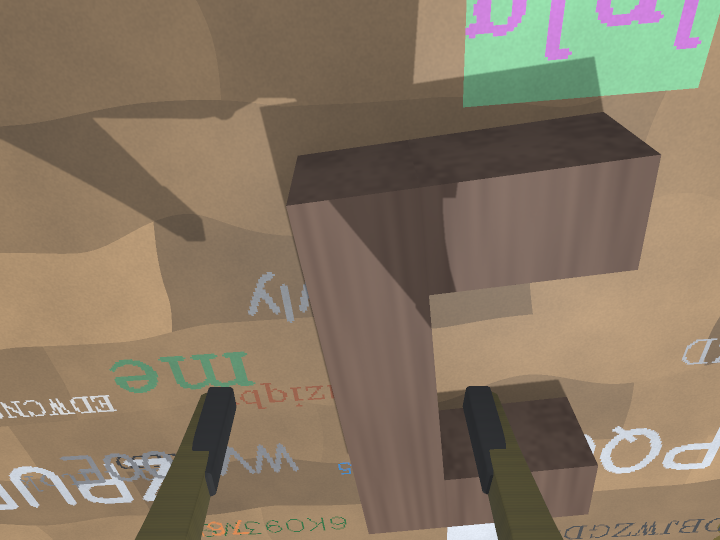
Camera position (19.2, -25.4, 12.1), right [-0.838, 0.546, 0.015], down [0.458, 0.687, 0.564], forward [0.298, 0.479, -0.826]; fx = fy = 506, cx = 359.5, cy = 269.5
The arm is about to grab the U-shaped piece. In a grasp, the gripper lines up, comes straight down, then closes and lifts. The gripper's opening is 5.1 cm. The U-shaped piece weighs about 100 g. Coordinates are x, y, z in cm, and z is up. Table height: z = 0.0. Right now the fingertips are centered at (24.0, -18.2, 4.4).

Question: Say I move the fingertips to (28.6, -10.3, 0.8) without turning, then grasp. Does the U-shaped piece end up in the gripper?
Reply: No.

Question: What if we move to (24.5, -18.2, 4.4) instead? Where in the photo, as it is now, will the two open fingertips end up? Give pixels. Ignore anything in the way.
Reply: (217, 403) and (443, 402)

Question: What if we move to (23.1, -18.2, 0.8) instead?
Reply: (284, 283) and (467, 283)
